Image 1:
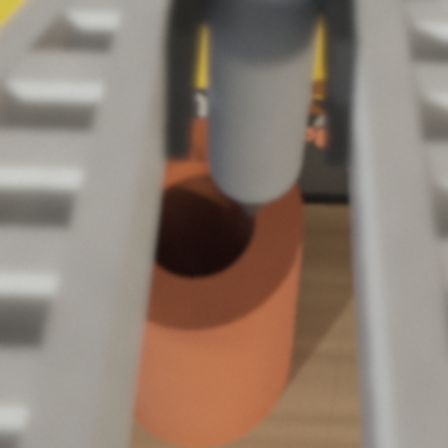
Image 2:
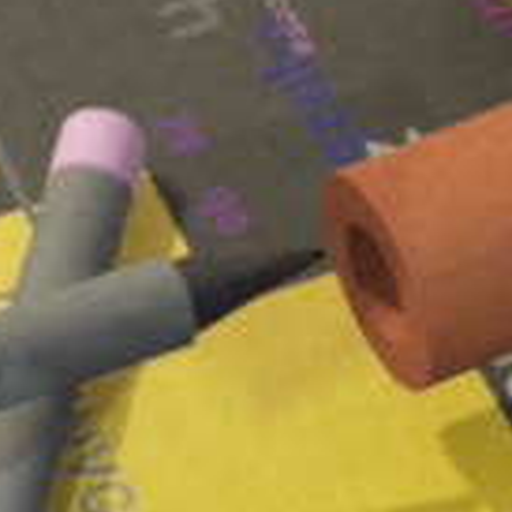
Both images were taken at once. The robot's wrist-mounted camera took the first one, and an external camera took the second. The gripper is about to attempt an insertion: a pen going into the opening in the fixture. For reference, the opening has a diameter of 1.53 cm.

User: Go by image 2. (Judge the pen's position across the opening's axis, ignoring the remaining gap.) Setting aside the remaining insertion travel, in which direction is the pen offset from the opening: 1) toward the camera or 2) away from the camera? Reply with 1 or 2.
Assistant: 2
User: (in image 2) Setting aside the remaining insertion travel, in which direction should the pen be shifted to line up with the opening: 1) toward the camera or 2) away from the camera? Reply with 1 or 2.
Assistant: 1
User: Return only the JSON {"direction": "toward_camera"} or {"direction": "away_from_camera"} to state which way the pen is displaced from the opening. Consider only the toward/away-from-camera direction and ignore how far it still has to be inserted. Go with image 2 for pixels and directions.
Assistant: {"direction": "away_from_camera"}
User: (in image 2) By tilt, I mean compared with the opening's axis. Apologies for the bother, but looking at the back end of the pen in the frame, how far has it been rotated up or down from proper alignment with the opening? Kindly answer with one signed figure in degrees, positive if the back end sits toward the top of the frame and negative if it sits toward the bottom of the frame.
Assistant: +3.3°
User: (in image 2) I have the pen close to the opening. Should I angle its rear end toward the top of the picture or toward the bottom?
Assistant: Bottom
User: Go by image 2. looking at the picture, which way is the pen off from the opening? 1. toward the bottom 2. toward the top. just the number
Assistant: 2
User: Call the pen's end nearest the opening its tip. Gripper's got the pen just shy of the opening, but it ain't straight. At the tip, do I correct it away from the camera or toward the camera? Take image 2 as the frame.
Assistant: Toward
